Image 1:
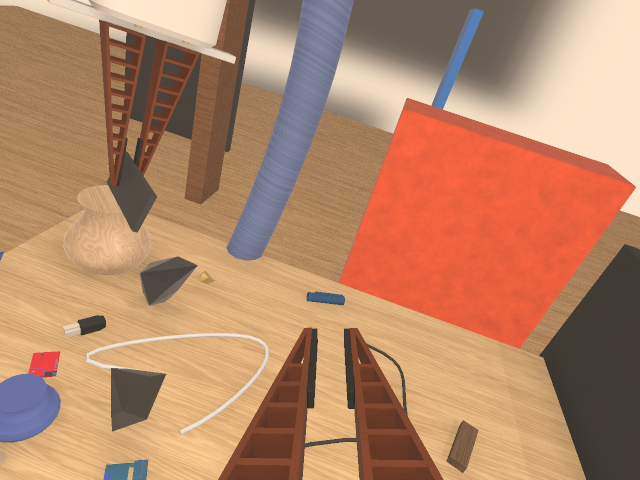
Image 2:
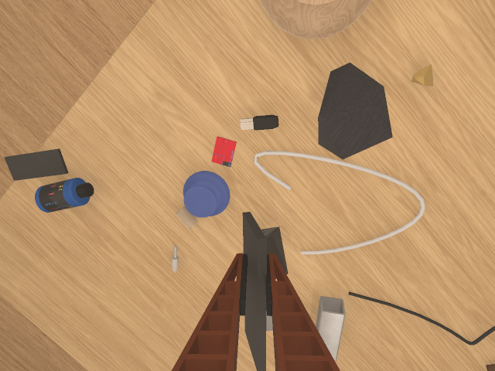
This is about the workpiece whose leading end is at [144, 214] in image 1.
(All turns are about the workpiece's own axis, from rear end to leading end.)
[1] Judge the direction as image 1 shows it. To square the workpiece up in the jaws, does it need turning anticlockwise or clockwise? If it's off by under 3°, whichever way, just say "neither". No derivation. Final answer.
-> anticlockwise
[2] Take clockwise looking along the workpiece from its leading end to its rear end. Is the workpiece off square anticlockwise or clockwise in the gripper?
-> clockwise
